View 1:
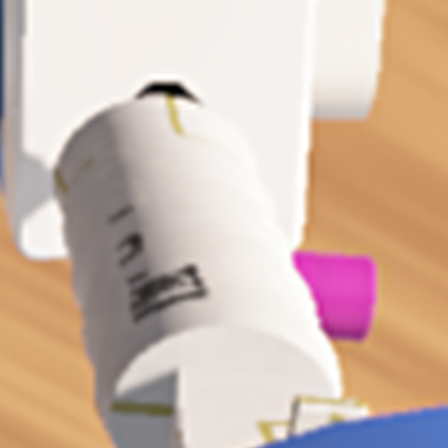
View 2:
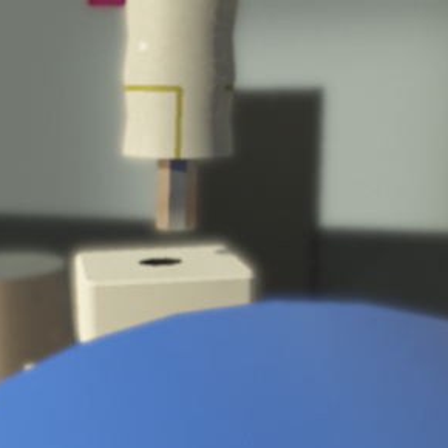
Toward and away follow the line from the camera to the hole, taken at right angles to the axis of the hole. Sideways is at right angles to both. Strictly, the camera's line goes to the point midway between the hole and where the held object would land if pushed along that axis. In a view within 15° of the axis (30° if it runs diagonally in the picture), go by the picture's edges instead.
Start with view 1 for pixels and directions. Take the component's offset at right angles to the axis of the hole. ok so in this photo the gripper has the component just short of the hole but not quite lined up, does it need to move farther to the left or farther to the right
farther to the right
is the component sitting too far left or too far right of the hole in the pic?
too far left
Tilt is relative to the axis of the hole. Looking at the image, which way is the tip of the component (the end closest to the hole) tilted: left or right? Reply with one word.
right
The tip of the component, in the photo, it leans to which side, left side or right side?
right
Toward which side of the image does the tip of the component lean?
Right
